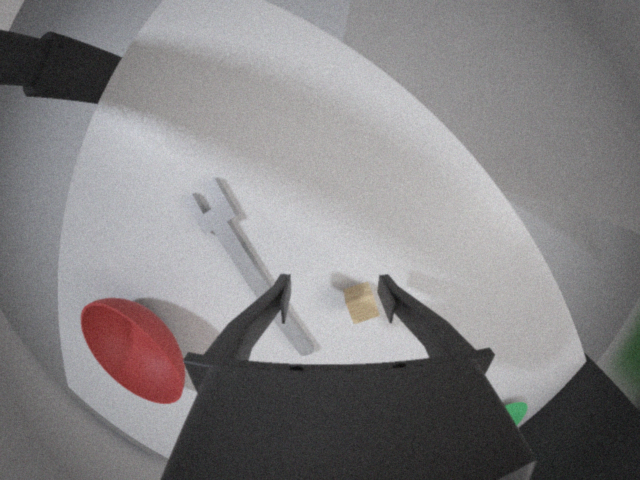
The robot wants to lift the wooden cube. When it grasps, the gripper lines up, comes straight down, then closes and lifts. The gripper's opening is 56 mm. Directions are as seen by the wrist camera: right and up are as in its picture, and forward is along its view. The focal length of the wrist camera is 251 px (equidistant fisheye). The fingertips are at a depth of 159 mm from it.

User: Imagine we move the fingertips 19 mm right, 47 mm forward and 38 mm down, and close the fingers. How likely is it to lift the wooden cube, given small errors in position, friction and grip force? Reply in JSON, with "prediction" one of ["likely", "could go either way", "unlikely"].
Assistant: {"prediction": "unlikely"}

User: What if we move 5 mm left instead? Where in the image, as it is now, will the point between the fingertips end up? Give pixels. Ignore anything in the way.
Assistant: (326, 283)
